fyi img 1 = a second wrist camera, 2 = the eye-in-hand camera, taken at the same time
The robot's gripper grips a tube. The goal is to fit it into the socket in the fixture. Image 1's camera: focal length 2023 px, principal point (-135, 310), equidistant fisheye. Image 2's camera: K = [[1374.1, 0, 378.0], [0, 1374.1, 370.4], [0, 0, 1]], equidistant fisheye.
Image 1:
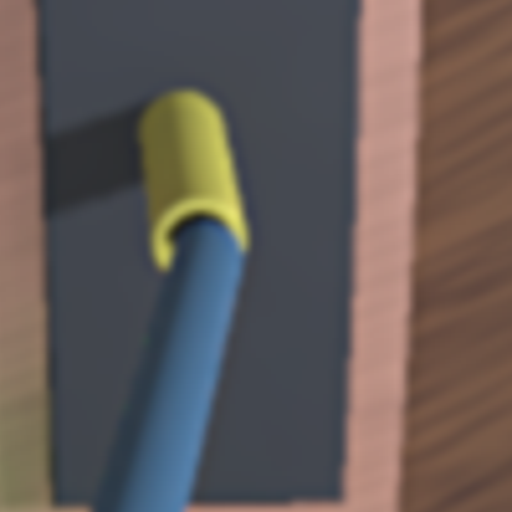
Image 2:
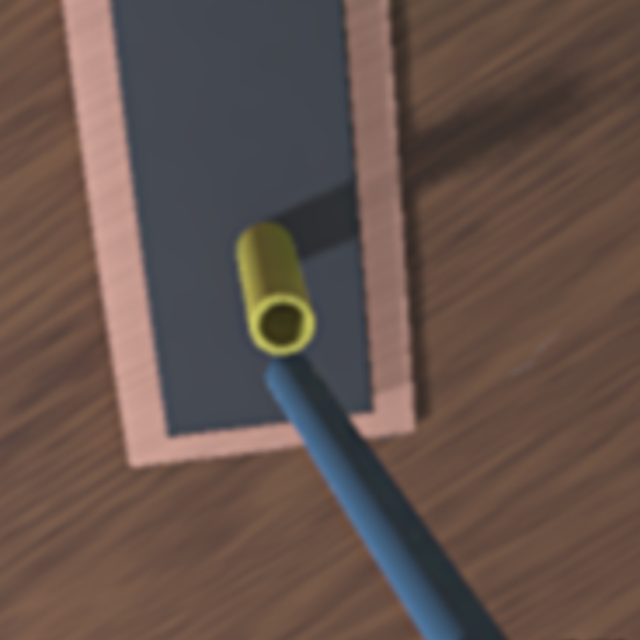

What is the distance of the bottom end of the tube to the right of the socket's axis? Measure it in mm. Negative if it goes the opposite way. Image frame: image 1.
0.8

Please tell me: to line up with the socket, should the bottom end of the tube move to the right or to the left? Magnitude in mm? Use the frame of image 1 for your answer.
Left, 0.8 mm

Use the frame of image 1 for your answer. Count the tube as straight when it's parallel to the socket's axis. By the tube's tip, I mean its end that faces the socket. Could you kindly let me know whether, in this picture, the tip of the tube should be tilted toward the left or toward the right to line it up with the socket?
The tip should be tilted toward the left.

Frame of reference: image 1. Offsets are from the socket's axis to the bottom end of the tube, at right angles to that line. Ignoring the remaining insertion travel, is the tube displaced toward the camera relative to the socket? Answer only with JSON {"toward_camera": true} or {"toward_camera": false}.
{"toward_camera": true}

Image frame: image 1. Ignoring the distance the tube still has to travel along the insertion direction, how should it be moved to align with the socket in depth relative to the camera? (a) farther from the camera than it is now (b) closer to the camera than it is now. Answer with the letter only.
a
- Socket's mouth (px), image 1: (199, 244)
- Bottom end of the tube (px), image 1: (207, 254)
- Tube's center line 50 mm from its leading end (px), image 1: (151, 462)
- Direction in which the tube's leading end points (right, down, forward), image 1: [0.25, -0.41, 0.87]
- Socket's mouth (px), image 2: (282, 324)
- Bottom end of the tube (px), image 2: (290, 374)
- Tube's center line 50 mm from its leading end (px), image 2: (382, 514)
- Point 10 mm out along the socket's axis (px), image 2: (288, 346)
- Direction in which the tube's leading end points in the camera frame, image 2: [-0.31, -0.38, 0.87]
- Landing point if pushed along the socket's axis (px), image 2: (283, 345)
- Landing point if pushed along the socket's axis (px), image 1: (201, 213)
